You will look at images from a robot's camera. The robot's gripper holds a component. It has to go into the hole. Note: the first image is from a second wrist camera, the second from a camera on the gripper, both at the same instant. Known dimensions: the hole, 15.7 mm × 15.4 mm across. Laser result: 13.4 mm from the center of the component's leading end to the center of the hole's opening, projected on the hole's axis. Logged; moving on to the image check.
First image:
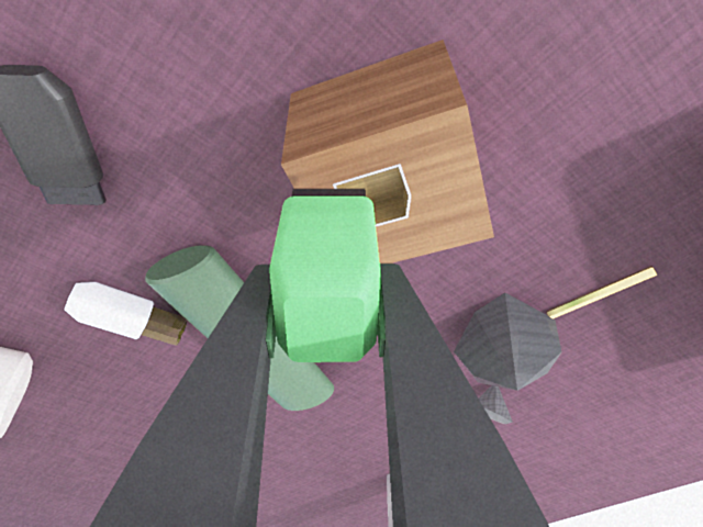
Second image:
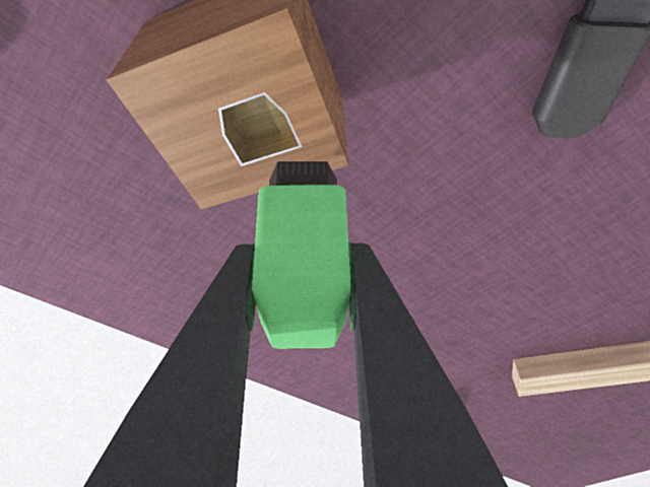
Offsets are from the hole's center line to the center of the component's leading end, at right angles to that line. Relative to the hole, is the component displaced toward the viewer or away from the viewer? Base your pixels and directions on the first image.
Toward the viewer

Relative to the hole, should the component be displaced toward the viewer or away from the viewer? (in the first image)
Away from the viewer
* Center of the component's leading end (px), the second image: [303, 182]

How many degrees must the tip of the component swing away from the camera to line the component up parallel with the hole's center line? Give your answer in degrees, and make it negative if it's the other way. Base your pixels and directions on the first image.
-12

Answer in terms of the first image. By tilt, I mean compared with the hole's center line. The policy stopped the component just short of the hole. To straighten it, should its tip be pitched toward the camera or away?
Its tip should be pitched toward the camera.
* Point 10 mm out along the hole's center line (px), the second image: [253, 154]
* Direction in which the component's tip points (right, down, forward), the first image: [-0.01, -0.56, 0.83]
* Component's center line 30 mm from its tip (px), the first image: [326, 304]
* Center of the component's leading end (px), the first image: [329, 218]

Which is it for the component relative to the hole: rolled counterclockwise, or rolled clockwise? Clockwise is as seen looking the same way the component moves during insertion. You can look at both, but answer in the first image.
Clockwise
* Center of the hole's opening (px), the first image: [376, 200]

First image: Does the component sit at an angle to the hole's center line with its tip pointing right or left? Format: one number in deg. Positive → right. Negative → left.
0
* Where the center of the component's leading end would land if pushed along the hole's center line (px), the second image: [304, 149]
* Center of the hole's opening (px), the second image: [256, 129]
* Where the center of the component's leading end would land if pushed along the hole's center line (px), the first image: [330, 181]
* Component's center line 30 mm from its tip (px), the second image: [302, 302]
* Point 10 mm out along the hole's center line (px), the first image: [378, 227]
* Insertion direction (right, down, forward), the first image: [-0.01, -0.71, 0.70]

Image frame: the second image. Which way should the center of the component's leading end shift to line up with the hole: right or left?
Left

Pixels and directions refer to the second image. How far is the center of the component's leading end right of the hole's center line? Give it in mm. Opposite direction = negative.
+11.8
